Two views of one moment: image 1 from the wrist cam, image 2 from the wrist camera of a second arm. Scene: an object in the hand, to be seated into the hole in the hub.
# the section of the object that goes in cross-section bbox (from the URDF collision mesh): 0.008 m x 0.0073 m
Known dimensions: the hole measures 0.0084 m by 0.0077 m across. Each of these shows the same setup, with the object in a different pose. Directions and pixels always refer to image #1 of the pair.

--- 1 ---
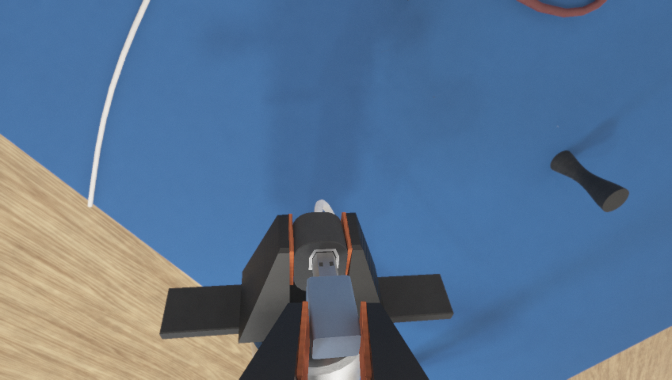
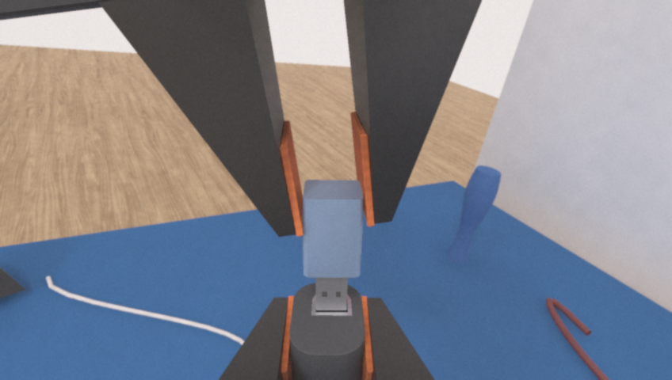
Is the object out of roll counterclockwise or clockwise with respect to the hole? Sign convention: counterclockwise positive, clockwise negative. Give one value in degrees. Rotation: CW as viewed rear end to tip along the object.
0

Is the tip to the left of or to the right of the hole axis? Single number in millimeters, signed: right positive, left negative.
-0.1

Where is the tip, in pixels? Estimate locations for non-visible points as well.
(323, 259)

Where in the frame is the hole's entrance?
(324, 259)

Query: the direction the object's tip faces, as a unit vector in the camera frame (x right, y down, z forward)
[-0.13, -0.58, 0.80]

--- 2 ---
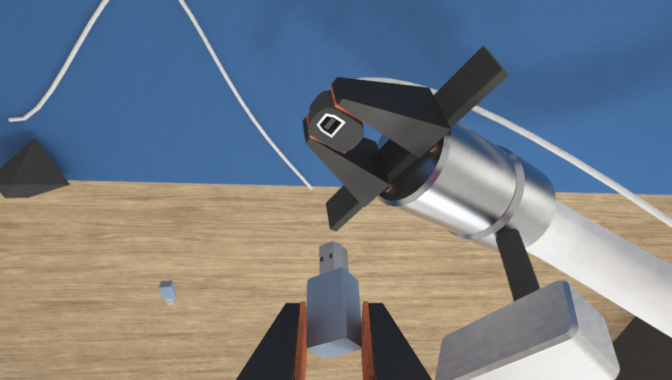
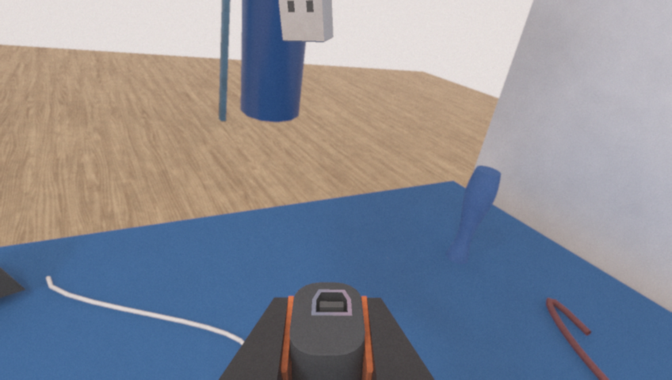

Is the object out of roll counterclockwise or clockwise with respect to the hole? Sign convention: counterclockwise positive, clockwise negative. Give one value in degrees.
-22

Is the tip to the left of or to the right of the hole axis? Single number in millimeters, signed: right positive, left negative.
1.0

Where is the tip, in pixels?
(331, 248)

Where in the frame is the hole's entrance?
(329, 124)

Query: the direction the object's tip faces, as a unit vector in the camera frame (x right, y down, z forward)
[-0.03, -0.74, 0.67]

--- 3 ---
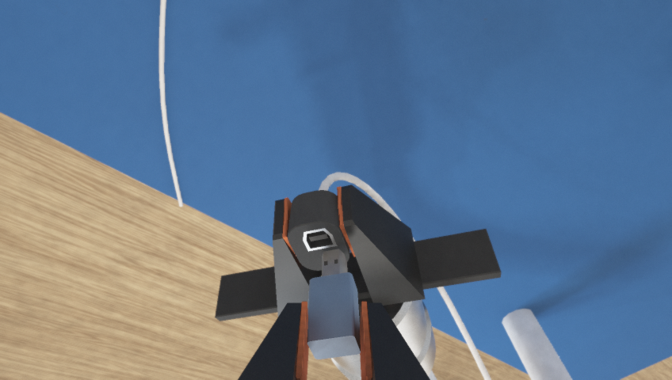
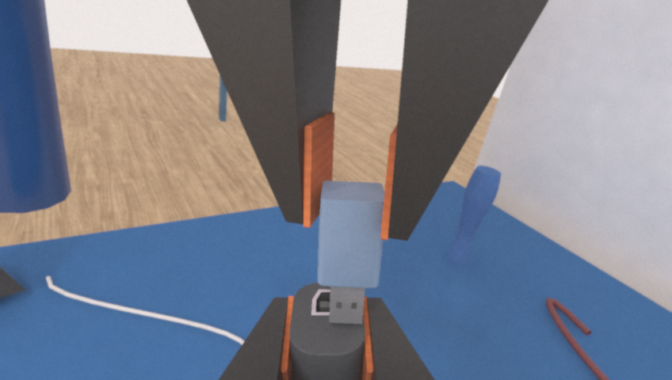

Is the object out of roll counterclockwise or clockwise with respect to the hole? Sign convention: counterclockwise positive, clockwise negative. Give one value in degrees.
-2

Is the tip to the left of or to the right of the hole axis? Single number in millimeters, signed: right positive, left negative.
5.4

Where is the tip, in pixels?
(333, 256)

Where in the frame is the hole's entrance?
(318, 239)

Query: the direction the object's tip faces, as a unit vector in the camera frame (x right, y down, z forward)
[-0.01, -0.62, 0.78]

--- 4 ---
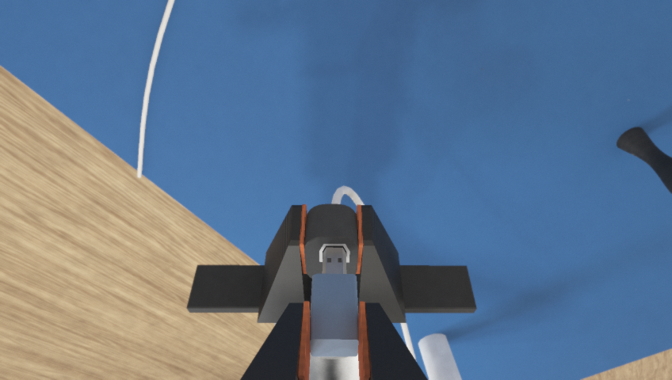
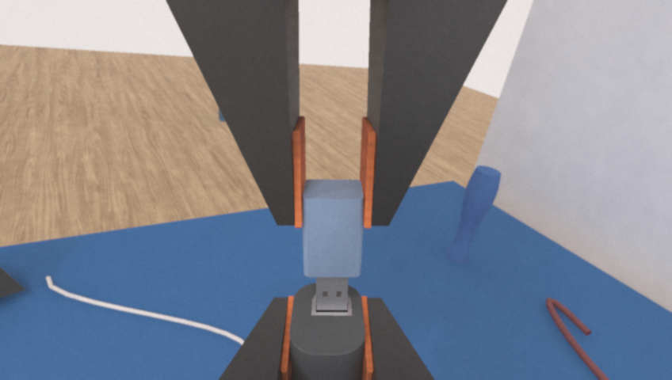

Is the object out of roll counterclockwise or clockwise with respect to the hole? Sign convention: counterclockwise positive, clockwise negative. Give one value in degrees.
0

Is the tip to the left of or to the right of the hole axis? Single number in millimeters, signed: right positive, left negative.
0.0

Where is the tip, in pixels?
(334, 253)

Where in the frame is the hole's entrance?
(334, 253)

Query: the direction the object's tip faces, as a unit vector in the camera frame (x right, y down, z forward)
[0.00, -0.66, 0.75]

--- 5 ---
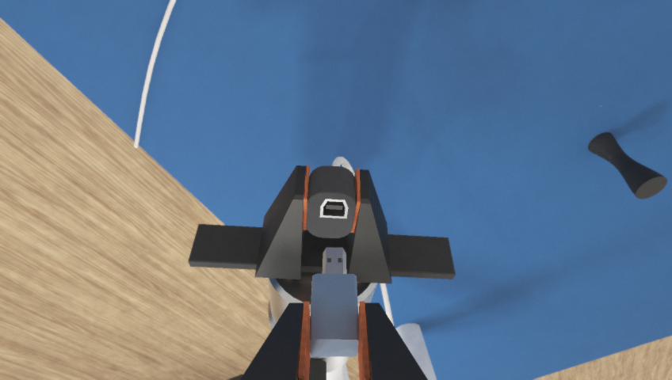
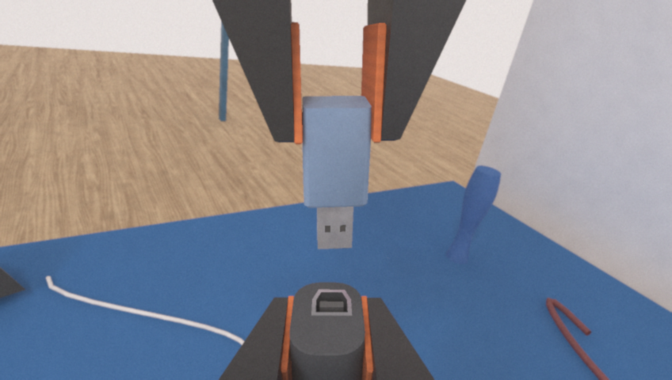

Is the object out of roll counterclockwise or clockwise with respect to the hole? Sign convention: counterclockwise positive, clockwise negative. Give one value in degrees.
4

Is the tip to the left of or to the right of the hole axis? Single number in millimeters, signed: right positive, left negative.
0.1

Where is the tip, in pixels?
(334, 253)

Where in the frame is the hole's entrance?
(334, 208)

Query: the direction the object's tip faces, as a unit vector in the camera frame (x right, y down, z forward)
[0.00, -0.66, 0.75]
